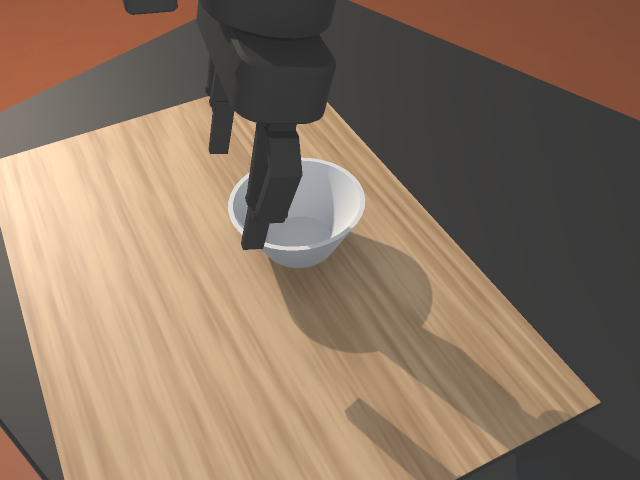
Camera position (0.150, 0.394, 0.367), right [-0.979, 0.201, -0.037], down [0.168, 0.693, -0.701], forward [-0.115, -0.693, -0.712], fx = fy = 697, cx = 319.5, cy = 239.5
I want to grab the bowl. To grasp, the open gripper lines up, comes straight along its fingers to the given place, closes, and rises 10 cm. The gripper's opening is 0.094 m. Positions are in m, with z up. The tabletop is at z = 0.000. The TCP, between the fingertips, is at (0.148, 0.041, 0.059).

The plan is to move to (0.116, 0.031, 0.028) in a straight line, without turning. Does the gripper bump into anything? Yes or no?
Yes
